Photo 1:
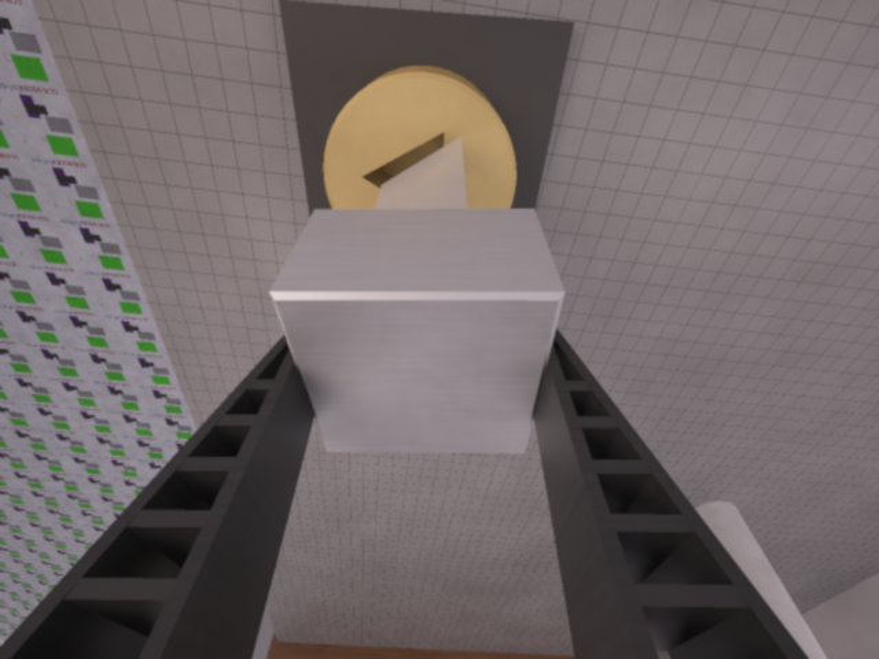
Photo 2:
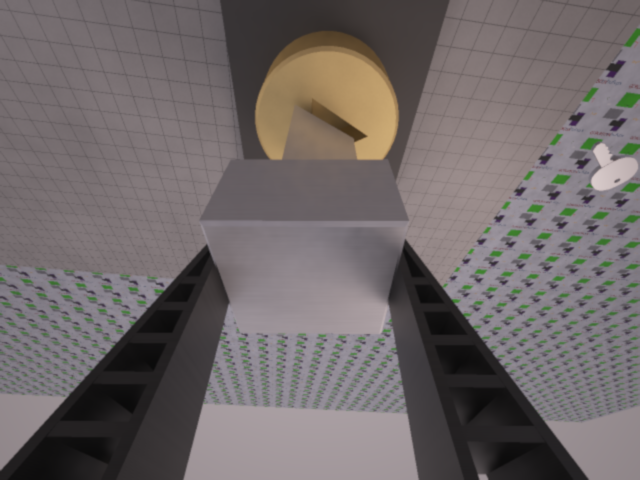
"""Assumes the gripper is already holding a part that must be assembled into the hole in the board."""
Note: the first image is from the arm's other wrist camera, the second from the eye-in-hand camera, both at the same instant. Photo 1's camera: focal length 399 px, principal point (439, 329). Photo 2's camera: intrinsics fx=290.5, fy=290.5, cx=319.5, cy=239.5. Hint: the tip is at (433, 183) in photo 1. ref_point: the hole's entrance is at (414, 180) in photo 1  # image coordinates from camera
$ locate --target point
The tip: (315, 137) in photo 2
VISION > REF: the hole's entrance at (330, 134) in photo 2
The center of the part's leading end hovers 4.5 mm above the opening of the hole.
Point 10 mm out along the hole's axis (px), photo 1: (413, 188)
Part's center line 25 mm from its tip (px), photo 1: (432, 211)
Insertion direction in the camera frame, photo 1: [0.01, -0.60, 0.80]
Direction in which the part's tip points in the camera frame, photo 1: [0.01, -0.67, 0.74]
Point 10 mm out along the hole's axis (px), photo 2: (330, 142)
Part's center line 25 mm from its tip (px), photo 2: (314, 158)
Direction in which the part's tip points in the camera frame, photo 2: [0.01, -0.67, 0.74]
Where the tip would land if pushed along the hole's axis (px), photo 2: (316, 134)
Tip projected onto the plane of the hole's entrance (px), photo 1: (434, 180)
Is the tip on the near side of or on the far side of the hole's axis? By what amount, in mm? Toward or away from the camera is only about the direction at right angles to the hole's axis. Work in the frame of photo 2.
0 mm
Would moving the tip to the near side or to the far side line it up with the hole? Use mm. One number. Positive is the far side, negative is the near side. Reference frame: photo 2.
0
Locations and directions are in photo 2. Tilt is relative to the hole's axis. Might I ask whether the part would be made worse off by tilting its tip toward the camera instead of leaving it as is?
No
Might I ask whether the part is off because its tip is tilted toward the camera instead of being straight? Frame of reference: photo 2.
No
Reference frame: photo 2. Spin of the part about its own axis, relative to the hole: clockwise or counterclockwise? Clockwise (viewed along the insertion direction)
Counterclockwise
